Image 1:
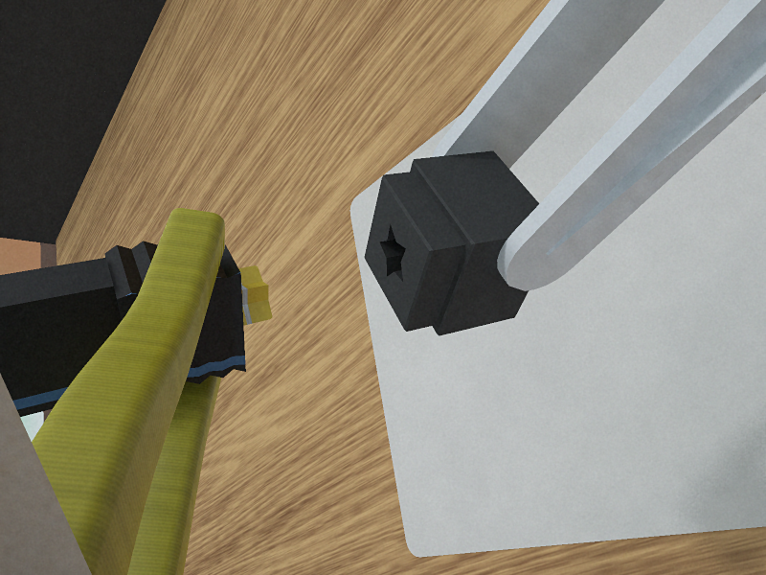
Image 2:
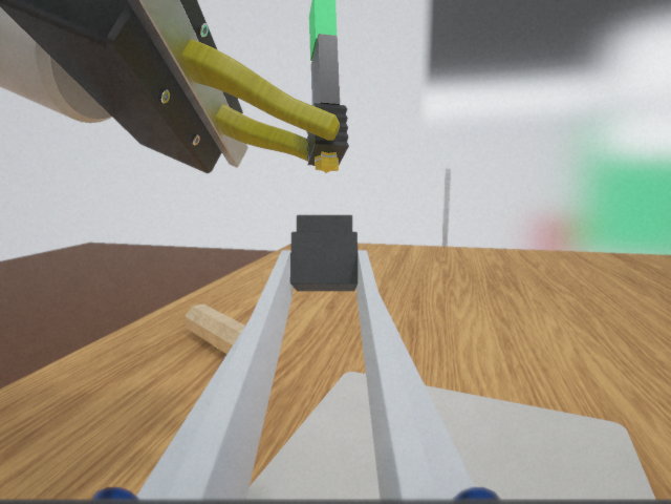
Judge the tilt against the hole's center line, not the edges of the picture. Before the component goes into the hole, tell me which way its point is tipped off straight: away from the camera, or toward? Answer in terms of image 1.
Away
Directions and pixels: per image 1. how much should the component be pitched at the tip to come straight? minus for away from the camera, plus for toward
+2°
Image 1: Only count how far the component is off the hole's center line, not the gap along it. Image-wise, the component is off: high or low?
Low
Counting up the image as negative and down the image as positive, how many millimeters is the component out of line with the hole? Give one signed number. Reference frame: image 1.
+2.8 mm
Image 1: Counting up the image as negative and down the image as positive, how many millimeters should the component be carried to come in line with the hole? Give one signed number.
-2.8 mm
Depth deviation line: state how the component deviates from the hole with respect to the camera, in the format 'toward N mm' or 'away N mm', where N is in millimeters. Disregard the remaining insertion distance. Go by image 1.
away 4.2 mm
